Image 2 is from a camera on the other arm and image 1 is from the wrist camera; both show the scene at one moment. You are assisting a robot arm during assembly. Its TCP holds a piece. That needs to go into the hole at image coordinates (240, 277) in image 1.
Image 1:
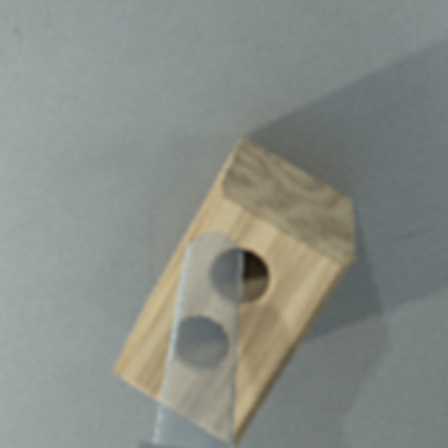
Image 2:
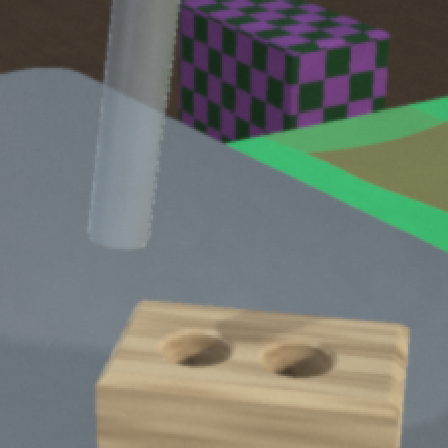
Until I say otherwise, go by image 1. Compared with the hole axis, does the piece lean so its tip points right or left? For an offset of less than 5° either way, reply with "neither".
left
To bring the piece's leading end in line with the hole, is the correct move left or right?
right
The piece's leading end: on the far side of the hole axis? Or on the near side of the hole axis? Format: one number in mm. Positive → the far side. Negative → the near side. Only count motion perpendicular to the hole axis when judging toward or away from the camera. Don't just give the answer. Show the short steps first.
Image 1: tip at (213, 254), hole at (240, 277)
Image 2: tip at (117, 240), hole at (196, 347)
Let g be the gap along the axis, d the offset away from image 1's camera, and s the offset to the right in image 1
s ≈ -5.8 mm
In image 1 it looks -2.2 mm out along the axis: 0.41 g + 0.91 d + 0.04 s = -2.2
In image 2 it looks 16.4 mm out along the axis: 0.87 g + 0.01 d + 0.49 s = 16.4
Solving: g = 22.3 mm, d = -12.2 mm
Answer: -12.2
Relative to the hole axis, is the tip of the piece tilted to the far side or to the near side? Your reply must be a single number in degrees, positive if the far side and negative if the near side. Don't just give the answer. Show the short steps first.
Tip at (213, 254)
30 mm back along its center line: (201, 371)
If it were straight, that would be at (182, 338)
The difference has a component of 26.1 px to the far side
At about 6.72 px/mm, that's 26.1 / 6.72 = 3.9 mm
Its tail end leans asin(3.9 / 30) = 7° that way, so its tip points to the near side
Answer: -7
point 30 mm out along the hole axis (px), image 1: (219, 352)
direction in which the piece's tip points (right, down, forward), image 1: [0.12, -0.32, 0.94]
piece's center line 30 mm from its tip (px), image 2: (140, 47)
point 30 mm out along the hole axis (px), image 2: (197, 178)
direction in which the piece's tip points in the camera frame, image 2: [-0.09, 0.93, 0.34]
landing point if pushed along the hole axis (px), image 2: (121, 364)
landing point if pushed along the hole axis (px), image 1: (230, 210)
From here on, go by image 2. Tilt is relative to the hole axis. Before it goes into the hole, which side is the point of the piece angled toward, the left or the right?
It's angled toward the left.
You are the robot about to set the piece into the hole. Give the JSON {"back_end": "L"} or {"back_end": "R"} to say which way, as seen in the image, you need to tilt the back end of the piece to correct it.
{"back_end": "L"}
